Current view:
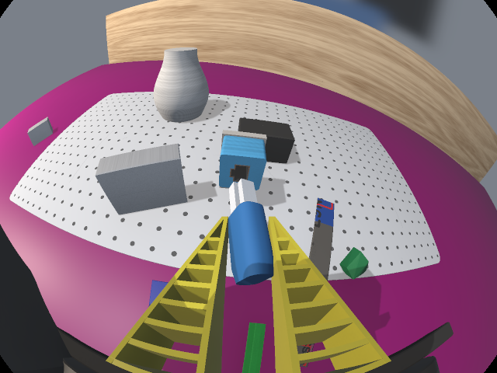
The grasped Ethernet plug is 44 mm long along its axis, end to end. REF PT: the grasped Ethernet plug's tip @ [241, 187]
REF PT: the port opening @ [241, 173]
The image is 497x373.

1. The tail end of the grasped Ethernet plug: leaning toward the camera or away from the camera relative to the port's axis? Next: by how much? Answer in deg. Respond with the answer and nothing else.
0 degrees
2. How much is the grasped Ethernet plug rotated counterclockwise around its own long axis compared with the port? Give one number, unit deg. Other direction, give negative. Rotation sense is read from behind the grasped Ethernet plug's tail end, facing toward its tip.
-22
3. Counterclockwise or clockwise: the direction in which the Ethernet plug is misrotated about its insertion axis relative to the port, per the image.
clockwise
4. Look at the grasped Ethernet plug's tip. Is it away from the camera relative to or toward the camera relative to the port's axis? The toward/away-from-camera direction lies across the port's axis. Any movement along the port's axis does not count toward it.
Toward
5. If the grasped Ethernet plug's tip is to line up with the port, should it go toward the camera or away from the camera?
Away
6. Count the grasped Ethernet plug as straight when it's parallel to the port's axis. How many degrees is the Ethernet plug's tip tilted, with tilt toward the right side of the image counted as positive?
-7°
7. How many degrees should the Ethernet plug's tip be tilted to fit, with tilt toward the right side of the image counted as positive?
7°
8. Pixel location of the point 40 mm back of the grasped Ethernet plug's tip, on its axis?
[252, 269]
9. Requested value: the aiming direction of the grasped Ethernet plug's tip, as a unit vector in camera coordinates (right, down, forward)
[-0.12, -0.73, 0.67]
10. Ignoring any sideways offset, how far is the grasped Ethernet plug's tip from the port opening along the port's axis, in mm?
18.0 mm
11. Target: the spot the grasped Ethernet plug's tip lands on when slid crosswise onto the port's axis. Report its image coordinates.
[240, 198]
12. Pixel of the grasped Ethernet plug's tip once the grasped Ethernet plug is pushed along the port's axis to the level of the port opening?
[242, 163]
